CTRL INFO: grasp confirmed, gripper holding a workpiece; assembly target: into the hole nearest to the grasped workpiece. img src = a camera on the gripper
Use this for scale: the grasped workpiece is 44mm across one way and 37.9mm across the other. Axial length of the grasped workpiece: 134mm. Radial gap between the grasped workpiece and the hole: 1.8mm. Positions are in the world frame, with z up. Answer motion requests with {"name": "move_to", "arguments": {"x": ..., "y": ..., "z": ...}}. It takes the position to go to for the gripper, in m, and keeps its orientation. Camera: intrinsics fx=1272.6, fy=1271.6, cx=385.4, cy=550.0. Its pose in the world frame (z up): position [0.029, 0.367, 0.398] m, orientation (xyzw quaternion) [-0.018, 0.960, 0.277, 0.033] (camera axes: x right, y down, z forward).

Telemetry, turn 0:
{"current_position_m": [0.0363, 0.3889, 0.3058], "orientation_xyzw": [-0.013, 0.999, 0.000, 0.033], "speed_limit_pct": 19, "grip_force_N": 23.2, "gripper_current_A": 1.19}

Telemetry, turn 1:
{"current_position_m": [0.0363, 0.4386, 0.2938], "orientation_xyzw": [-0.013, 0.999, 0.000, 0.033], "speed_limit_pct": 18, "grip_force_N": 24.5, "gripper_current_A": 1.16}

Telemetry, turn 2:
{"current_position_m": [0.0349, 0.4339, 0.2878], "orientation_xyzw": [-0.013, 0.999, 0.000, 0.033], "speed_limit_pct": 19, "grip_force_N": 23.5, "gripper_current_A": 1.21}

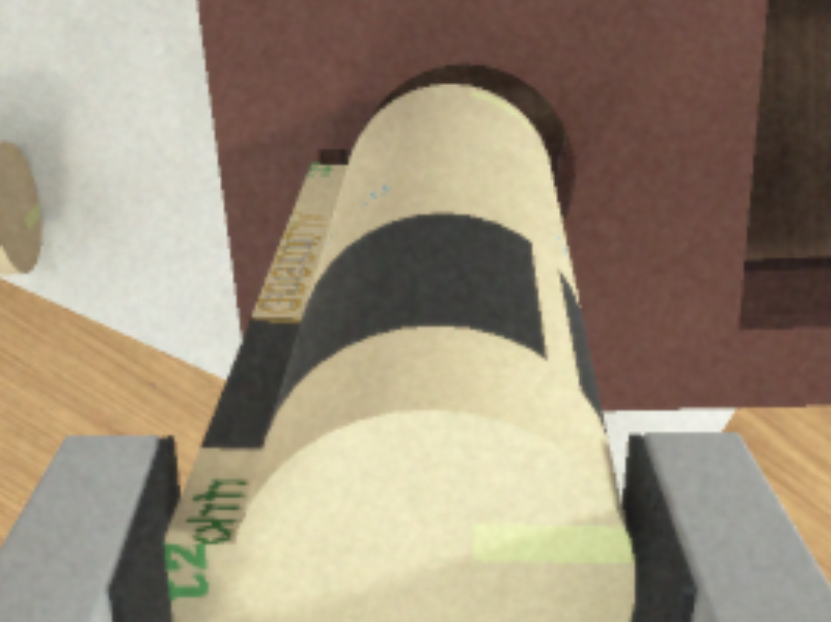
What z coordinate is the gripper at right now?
0.2878
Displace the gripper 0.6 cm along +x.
{"name": "move_to", "arguments": {"x": 0.0409, "y": 0.4339, "z": 0.2878}}
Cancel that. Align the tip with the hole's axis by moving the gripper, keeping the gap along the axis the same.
{"name": "move_to", "arguments": {"x": 0.0324, "y": 0.4337, "z": 0.2878}}
